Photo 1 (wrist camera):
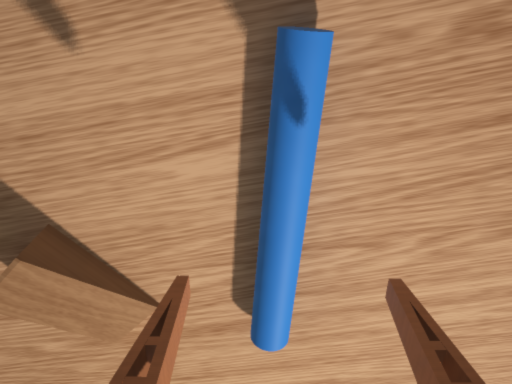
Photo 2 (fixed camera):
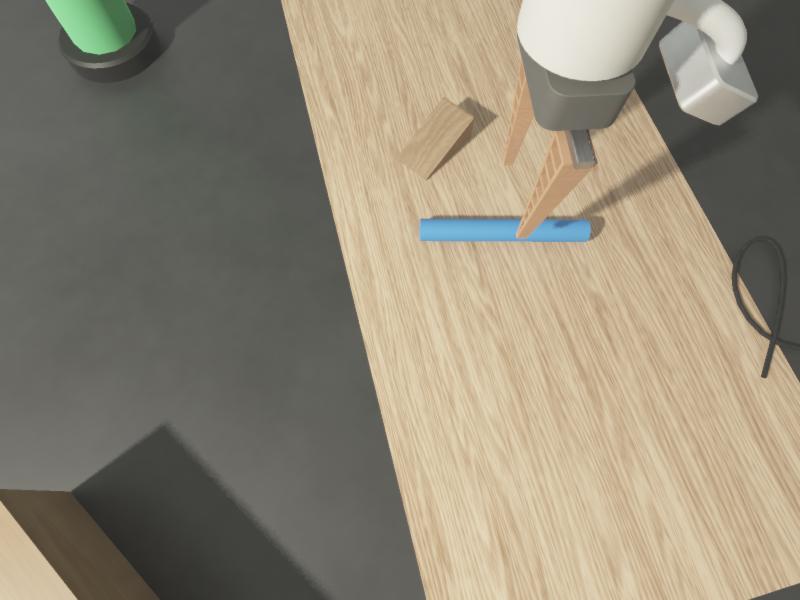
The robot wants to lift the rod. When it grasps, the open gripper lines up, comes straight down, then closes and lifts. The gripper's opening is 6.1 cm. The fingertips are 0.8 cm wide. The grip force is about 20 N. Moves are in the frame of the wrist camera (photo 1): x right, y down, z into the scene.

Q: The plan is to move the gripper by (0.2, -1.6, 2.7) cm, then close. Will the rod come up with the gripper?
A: No
